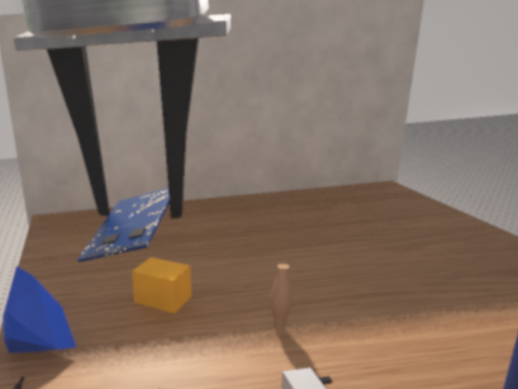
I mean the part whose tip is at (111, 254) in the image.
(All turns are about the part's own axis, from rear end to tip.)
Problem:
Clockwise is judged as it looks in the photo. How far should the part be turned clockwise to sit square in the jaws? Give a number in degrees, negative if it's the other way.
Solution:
16
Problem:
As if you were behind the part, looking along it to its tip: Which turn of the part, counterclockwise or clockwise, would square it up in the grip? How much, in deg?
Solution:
16 deg counterclockwise
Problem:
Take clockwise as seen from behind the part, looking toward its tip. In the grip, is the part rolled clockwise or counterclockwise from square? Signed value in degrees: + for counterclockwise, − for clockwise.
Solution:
-16
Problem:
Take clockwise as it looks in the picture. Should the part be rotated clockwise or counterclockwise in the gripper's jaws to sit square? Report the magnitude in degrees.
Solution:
16 deg clockwise
